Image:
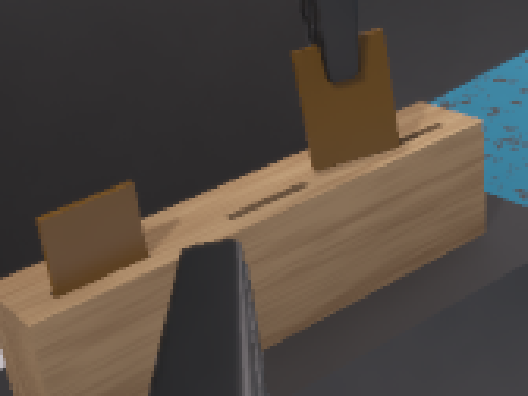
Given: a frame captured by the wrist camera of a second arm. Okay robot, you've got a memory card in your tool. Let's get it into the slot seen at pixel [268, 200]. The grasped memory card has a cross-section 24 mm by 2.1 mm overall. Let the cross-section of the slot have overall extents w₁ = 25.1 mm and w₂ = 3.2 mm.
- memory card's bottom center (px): [356, 158]
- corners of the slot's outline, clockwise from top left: [224, 216], [303, 181], [311, 185], [232, 220]
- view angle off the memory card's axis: 69.1°
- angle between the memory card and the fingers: 0.0°
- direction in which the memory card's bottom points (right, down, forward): [0.20, 0.91, 0.36]
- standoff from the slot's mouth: 3 mm
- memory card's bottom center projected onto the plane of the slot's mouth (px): [357, 167]

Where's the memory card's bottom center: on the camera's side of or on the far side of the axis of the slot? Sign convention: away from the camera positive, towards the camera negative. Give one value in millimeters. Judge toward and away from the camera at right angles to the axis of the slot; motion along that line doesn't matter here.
14

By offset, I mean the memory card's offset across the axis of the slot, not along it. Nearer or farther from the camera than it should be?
farther

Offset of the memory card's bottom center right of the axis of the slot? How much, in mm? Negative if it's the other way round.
23

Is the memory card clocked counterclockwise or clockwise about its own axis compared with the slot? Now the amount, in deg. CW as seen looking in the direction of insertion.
20.1° clockwise

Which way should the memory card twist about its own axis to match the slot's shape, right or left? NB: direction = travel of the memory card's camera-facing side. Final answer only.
right
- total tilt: 5.5°
